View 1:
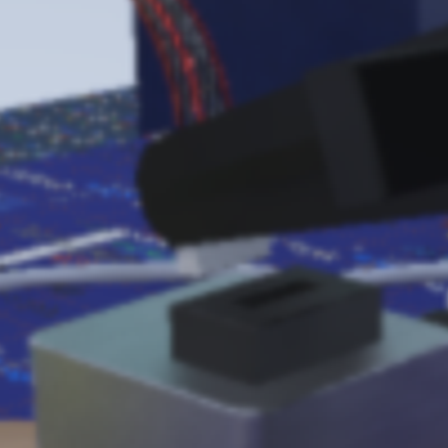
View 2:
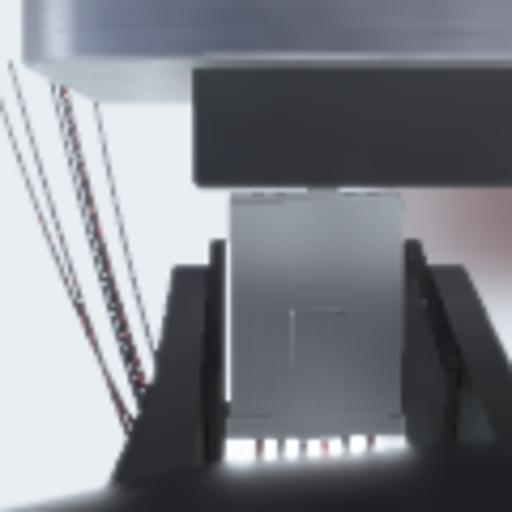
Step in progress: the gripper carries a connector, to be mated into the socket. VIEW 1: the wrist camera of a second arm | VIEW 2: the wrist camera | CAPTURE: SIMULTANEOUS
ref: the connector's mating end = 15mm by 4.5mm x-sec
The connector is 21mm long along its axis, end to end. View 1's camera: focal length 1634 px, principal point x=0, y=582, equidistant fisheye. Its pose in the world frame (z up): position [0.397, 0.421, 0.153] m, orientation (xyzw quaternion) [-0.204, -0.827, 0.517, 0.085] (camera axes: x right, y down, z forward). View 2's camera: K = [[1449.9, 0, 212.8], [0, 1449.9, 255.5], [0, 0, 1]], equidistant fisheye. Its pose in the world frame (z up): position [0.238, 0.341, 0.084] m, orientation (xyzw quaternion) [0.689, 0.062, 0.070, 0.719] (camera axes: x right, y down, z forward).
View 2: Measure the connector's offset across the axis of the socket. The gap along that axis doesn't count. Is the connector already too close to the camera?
No

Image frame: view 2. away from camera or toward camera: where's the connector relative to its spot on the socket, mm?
away from camera, 14 mm

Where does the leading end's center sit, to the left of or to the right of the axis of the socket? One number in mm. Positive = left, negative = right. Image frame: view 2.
5

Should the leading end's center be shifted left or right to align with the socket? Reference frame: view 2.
Right

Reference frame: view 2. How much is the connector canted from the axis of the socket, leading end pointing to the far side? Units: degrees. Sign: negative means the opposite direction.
-8

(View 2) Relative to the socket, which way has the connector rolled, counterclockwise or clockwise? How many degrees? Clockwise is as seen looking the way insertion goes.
1° clockwise
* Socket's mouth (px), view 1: x=277, y=293
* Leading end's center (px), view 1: x=225, y=265
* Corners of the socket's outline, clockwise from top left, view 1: x=228, y=301, x=300, y=279, x=325, y=285, x=252, y=308
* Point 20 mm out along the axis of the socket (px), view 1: x=275, y=157
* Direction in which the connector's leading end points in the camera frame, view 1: [0.16, 0.93, 0.34]
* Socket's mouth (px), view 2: x=376, y=188
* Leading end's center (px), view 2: x=315, y=194
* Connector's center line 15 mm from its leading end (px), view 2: x=315, y=361
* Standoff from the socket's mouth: 0 mm
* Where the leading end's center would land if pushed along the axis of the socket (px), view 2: x=315, y=189
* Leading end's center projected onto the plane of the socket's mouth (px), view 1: x=225, y=268
